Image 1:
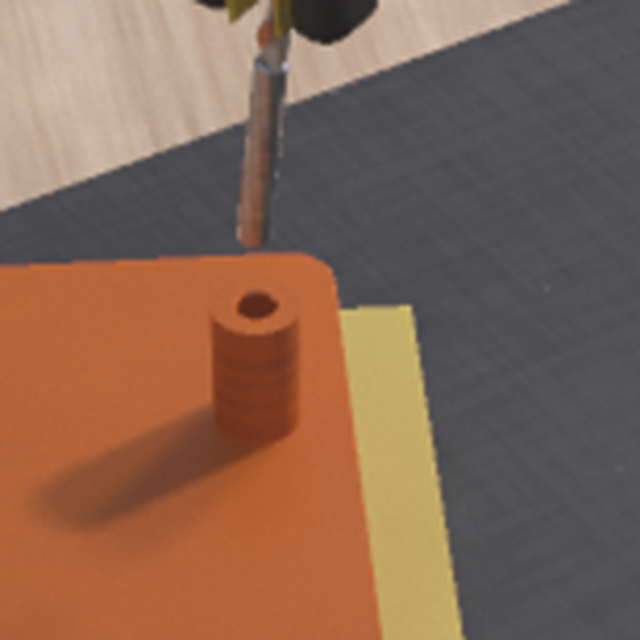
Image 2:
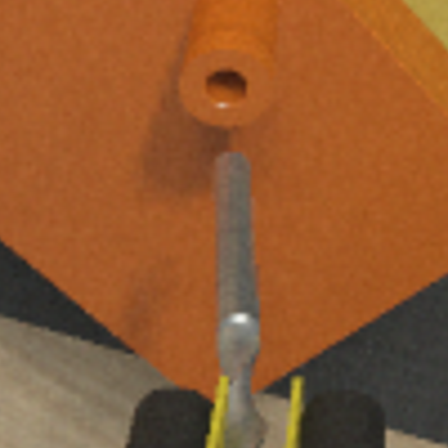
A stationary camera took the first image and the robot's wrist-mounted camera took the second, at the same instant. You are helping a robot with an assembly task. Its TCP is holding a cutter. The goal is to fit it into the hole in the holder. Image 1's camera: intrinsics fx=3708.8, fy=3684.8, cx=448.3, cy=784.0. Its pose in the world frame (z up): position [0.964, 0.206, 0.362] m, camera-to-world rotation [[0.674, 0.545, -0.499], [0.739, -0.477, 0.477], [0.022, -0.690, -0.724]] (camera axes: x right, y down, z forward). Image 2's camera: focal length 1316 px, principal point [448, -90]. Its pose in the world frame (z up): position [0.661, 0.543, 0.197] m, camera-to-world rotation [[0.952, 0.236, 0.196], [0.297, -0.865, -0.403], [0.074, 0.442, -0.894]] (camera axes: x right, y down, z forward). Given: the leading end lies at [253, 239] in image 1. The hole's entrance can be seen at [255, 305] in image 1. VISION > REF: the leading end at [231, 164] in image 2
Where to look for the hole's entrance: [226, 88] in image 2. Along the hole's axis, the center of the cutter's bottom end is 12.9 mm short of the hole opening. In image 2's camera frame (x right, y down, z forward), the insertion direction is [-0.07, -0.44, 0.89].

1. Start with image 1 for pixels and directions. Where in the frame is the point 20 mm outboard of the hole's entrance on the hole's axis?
[252, 181]

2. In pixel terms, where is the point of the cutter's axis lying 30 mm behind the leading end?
[272, 50]

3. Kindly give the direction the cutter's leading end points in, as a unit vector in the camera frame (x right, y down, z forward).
[-0.11, 0.66, 0.75]

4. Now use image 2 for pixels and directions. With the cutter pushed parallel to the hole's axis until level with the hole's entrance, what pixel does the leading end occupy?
[238, 102]

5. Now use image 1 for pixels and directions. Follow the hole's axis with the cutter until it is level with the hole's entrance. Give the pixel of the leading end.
[255, 318]

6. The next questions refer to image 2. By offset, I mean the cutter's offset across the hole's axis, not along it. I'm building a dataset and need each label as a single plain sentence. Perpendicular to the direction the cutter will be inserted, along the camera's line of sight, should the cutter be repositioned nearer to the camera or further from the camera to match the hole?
It should be repositioned nearer to the camera.

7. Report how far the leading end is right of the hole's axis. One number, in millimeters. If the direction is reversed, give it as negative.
1.8

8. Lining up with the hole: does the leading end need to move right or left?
left

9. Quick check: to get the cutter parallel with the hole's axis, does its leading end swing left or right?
right

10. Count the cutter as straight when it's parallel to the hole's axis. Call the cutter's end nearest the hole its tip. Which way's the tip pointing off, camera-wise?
Away from the camera.

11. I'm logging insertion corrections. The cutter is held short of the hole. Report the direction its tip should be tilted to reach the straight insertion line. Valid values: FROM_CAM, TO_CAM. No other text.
TO_CAM

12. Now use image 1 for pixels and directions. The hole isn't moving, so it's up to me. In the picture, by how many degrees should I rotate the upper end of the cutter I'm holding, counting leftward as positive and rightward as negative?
5.1°
